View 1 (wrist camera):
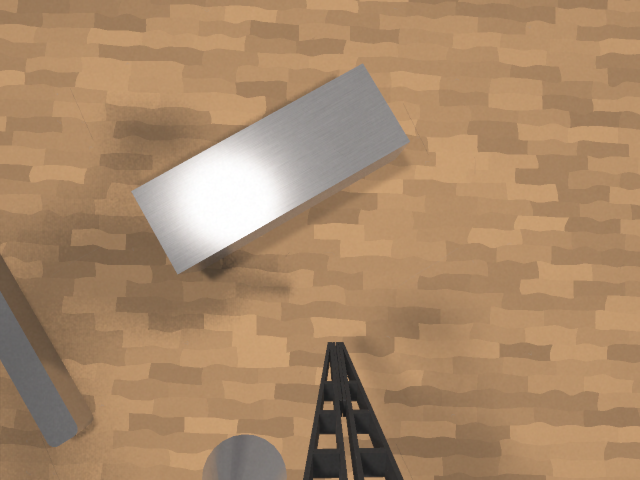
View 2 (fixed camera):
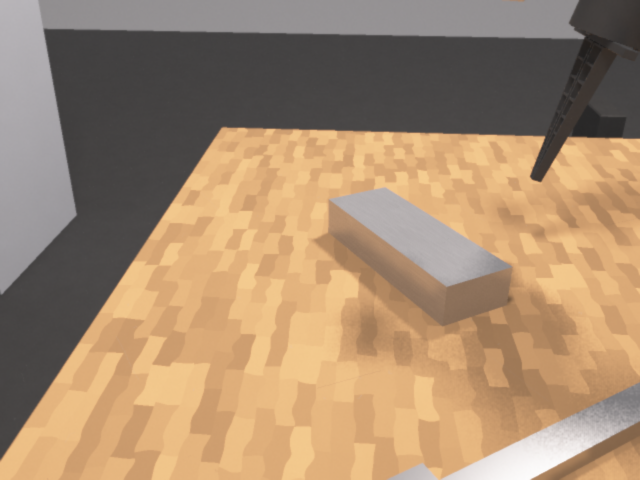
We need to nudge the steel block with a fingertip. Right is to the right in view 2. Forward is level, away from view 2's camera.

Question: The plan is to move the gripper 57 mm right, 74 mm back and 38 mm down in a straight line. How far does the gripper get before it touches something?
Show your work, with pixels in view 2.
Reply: Path of the gripper's tip: (535, 179) to (633, 265)
Height above the table: 62 mm to 24 mm
Nothing is in the way.
Answer: All the way
